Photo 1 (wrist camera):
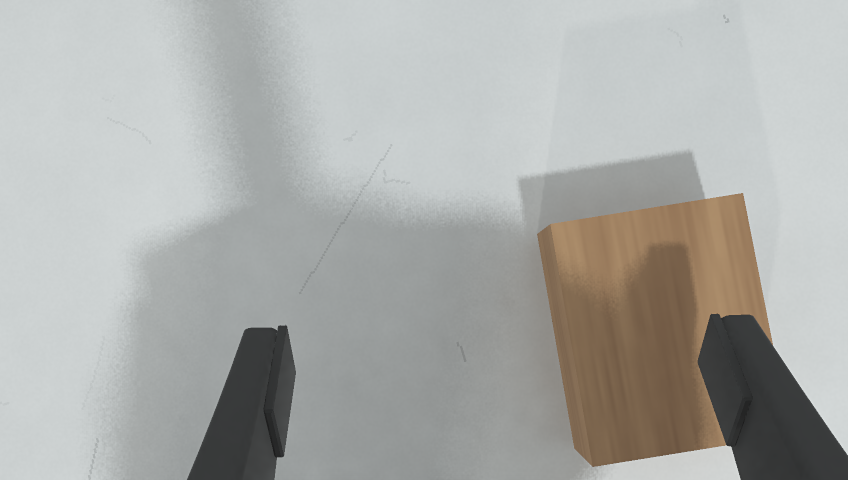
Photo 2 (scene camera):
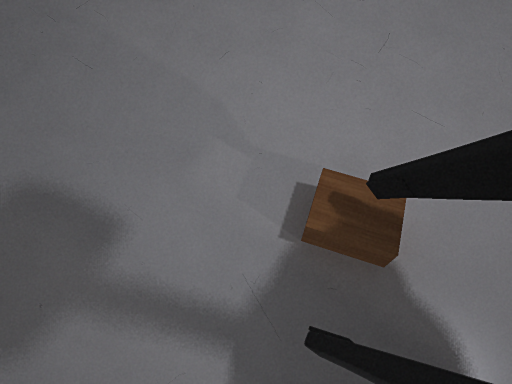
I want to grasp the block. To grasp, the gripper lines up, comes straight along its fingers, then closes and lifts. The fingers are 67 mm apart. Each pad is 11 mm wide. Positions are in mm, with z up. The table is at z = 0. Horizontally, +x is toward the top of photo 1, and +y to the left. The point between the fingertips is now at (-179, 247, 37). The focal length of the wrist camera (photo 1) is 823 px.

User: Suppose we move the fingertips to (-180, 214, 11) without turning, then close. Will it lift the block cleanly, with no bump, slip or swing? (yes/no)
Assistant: yes

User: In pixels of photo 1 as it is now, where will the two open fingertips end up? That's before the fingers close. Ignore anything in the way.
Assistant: (486, 345) and (830, 336)

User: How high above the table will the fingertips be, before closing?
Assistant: 11 mm
